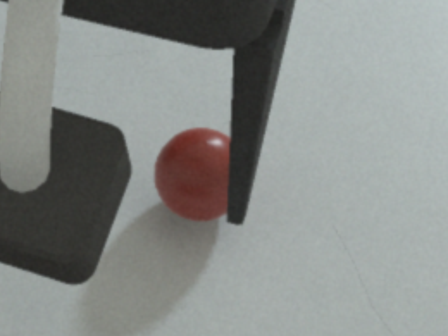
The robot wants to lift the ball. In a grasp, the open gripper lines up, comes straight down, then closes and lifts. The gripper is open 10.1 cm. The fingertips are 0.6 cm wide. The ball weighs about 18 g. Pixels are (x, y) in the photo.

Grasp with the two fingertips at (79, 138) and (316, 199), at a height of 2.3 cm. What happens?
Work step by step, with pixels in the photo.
Way in: clear.
The fingers overlap it by 1.5 cm from their tips.
Width at the pads: 3.6 cm
Once gripped, the pads press on it about 10° from head-on.
Weight: about 18 g
Center of mass: (200, 174), 0.1 cm horizontally from the middle of where it's gripped
The pads can hold that.
Answer: It's held firmly, and lifts cleanly.
